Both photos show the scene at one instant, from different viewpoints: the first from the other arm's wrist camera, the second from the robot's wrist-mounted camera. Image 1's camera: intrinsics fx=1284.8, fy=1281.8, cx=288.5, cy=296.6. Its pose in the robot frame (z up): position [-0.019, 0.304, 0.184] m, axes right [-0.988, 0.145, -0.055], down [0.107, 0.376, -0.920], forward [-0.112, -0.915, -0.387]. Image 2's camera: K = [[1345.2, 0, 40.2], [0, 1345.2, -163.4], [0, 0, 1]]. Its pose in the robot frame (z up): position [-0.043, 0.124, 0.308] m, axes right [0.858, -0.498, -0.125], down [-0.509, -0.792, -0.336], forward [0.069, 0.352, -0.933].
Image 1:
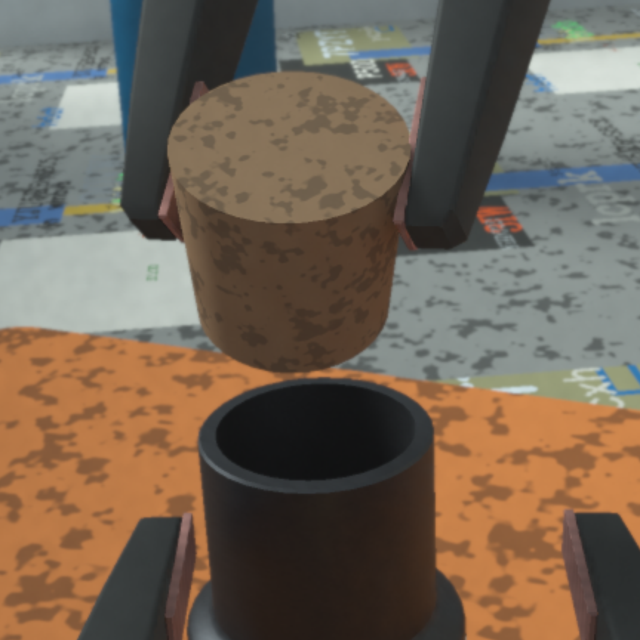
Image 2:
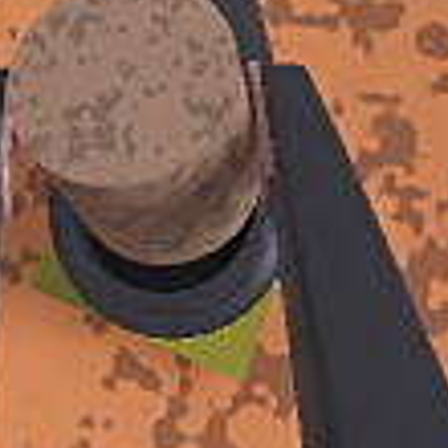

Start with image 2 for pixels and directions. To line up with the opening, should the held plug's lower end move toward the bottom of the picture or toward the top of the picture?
Down
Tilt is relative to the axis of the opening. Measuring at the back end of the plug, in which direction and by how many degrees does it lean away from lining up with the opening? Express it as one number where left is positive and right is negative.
+10°
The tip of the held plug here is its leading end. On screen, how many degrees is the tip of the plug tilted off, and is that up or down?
20°, down
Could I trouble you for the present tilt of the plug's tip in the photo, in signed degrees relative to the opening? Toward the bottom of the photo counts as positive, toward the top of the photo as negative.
+20°
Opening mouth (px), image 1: (315, 428)
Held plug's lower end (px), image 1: (293, 301)
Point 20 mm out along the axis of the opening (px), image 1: (308, 300)
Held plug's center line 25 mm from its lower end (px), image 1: (289, 158)
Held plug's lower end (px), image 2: (167, 172)
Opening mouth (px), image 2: (160, 194)
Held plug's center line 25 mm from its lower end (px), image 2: (124, 84)
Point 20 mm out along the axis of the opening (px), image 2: (154, 181)
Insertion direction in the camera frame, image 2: [0.12, 0.34, 0.93]
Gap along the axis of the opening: 20.0 mm
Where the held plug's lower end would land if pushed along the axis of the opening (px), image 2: (172, 186)
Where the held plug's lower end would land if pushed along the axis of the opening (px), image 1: (300, 430)
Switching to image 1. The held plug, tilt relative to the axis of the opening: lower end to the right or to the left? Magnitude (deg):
Left, 1°
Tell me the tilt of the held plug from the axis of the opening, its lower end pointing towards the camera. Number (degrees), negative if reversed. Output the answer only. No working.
-22
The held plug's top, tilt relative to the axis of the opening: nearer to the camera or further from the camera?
Nearer
